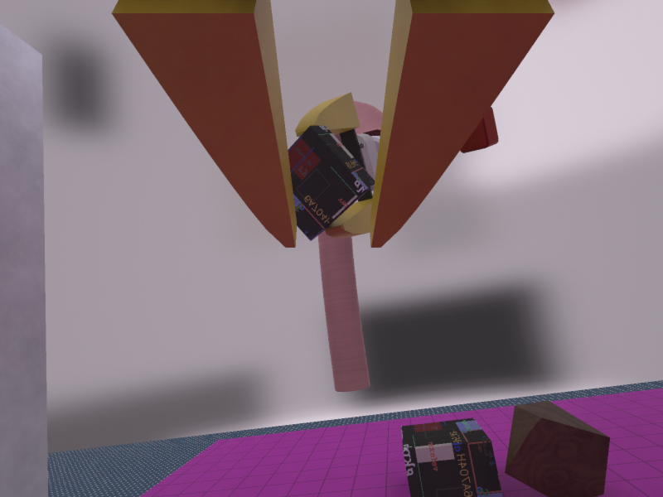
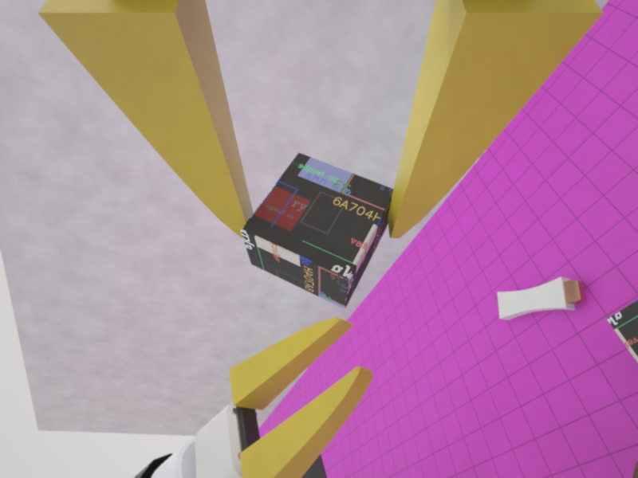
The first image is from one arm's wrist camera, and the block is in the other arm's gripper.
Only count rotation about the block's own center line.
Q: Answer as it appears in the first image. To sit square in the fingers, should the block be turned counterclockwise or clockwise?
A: Clockwise
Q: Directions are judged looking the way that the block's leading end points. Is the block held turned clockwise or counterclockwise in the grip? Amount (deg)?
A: Clockwise, 27.4 degrees
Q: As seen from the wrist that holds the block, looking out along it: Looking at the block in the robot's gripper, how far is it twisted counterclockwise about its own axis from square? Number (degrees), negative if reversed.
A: -27.4
